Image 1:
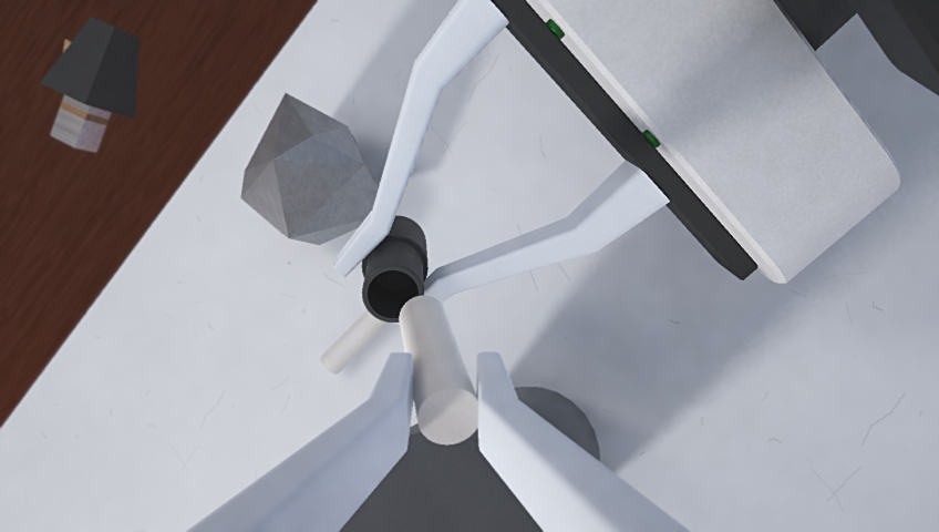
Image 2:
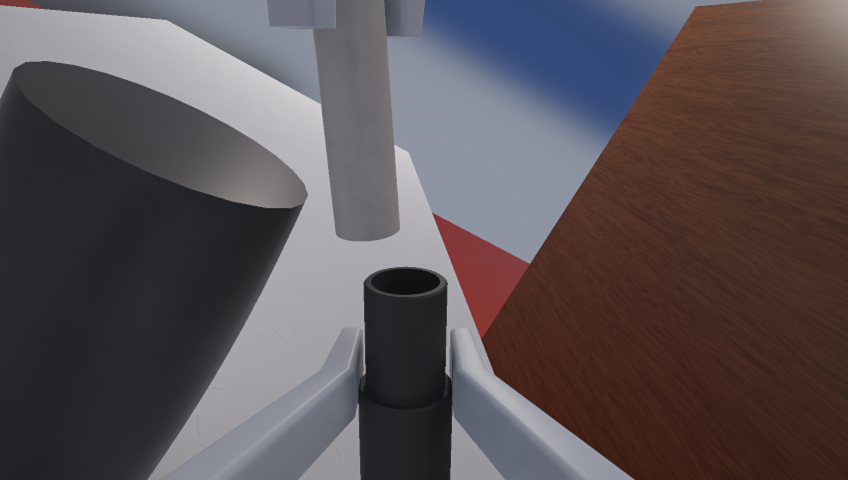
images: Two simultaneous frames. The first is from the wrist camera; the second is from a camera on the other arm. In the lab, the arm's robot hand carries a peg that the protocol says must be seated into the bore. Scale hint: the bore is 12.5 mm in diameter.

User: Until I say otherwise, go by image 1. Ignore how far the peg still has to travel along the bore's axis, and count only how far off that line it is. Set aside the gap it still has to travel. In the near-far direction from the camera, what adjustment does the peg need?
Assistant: Move it nearer the camera.
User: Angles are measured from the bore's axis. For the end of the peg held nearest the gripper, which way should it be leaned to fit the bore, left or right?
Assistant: left
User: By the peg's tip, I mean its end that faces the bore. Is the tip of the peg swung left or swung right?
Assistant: It's swung left.
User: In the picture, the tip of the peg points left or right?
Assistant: left
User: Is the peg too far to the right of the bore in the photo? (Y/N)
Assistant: Y
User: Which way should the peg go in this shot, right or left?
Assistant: It should go left.
